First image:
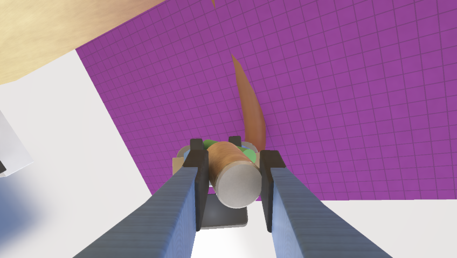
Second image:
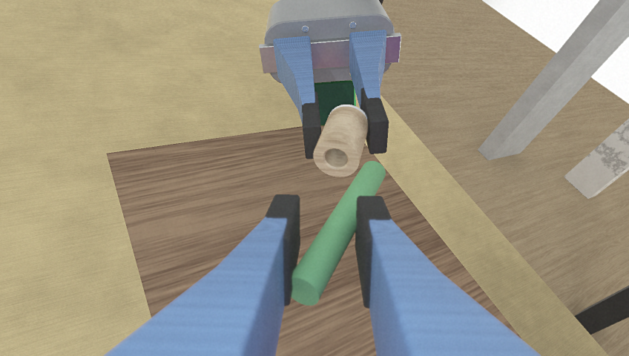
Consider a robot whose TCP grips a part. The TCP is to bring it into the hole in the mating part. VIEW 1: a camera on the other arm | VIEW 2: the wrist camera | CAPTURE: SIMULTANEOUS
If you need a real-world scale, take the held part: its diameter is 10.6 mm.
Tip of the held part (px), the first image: x=248, y=157
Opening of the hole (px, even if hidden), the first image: x=222, y=160
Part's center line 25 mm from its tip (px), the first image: x=231, y=152
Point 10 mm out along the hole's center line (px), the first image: x=218, y=155
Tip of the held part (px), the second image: x=373, y=171
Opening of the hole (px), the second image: x=335, y=159
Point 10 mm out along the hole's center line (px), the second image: x=331, y=172
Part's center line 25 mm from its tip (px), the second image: x=355, y=202
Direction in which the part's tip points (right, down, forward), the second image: [0.41, -0.49, 0.77]
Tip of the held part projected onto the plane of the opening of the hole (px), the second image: x=376, y=157
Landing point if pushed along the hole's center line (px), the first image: x=254, y=163

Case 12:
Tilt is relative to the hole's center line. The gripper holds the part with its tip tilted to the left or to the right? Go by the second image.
The tip is tilted to the right.

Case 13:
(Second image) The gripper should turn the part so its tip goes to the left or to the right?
So the tip goes to the left.

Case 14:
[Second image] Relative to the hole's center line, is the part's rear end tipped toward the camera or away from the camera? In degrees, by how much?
7.7 deg toward

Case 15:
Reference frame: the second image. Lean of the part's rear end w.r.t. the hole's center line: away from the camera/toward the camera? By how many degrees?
7.7 deg toward

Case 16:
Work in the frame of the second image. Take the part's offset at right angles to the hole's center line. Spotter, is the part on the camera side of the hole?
Yes

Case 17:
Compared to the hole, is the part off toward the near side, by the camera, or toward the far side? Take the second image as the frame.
Toward the near side, 7.5 mm.
